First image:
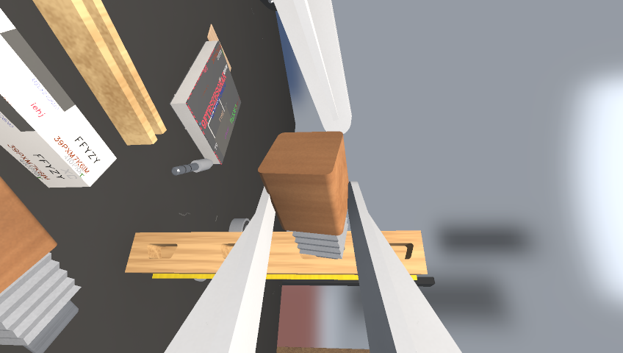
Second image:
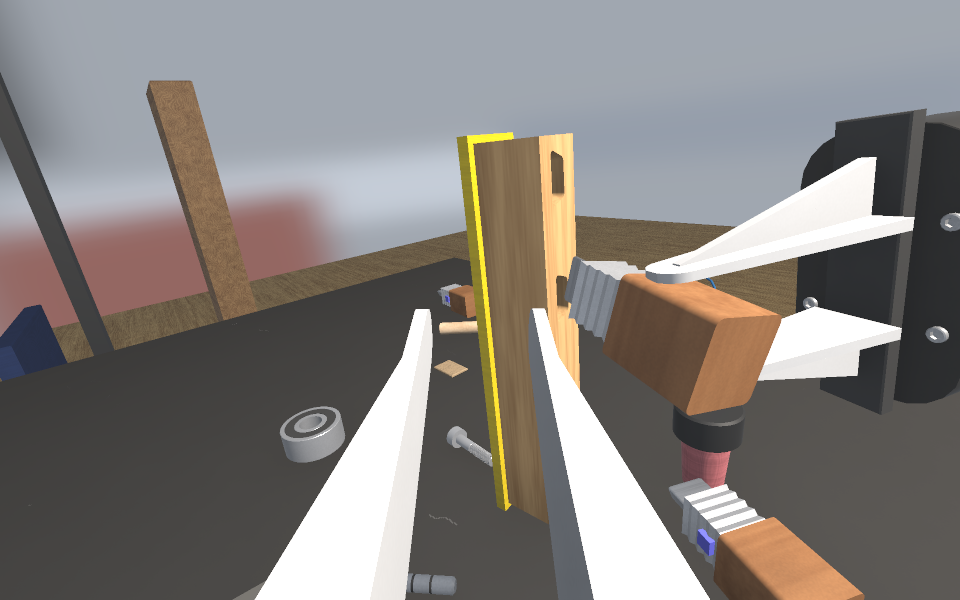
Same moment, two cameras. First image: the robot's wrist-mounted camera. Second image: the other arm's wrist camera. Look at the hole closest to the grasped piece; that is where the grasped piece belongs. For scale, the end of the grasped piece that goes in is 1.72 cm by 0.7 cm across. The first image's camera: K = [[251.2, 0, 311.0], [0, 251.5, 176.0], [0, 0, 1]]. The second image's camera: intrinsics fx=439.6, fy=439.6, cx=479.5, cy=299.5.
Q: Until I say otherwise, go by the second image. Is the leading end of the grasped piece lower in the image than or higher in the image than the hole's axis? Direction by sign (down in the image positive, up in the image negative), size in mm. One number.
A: -7.6
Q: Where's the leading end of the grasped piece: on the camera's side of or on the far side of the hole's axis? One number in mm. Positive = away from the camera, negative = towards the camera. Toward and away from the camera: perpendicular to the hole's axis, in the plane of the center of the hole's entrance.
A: -1.7
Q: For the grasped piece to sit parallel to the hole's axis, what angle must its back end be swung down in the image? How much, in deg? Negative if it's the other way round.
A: -15
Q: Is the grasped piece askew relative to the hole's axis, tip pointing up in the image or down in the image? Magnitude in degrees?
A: 15 degrees up
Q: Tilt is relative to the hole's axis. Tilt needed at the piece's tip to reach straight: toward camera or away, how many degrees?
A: Toward, 22°
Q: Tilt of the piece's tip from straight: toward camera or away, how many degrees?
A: Away, 22°
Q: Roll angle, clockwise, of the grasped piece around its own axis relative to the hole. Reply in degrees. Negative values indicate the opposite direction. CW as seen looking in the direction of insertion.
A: +10
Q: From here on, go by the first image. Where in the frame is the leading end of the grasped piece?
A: (328, 252)
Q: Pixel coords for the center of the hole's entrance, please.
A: (314, 251)
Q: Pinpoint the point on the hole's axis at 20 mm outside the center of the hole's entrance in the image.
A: (311, 246)
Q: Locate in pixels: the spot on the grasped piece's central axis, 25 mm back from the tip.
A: (320, 222)
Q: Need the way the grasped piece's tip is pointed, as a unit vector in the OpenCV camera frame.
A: [0.18, 0.74, 0.65]
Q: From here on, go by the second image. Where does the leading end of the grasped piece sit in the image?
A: (575, 277)
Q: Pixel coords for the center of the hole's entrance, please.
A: (562, 296)
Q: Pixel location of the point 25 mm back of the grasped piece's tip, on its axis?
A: (621, 302)
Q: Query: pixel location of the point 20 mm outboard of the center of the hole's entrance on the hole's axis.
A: (612, 304)
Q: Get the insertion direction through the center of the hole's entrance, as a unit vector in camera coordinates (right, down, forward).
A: [-0.76, -0.14, 0.63]
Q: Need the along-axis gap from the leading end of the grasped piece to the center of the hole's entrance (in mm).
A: 5.2
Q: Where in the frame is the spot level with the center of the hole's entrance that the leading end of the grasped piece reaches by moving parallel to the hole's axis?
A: (563, 276)
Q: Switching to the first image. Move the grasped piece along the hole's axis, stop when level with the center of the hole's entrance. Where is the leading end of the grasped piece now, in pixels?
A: (328, 253)
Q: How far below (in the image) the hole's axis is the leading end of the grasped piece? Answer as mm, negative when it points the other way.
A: +1.2
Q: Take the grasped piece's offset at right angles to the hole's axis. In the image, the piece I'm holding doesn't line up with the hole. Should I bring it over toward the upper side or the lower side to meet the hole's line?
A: upper
